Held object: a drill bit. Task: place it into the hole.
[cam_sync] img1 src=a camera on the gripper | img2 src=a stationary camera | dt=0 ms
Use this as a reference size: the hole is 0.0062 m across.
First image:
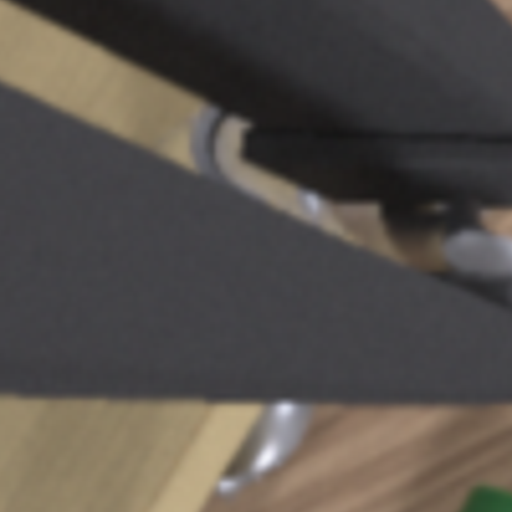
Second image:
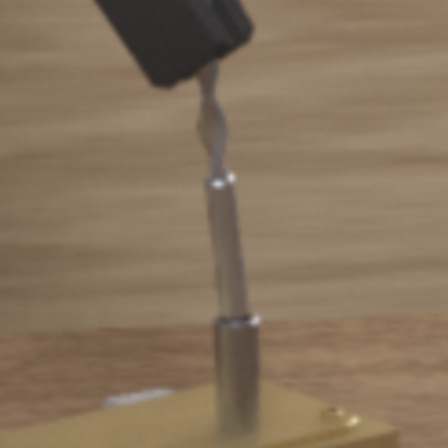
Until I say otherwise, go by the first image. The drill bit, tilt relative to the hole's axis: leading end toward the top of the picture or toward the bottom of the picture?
up
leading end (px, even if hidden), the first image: x=250, y=148
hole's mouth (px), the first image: x=249, y=146
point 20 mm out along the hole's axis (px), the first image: x=311, y=106
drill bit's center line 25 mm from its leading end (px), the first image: x=326, y=182
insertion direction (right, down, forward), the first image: [-0.42, -0.03, 0.91]
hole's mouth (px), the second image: x=236, y=317
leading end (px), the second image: x=235, y=314
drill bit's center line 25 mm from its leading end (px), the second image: x=220, y=196
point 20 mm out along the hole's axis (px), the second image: x=233, y=215
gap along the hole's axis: 0.7 mm
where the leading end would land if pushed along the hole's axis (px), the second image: x=235, y=317
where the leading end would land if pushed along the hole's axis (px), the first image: x=248, y=149
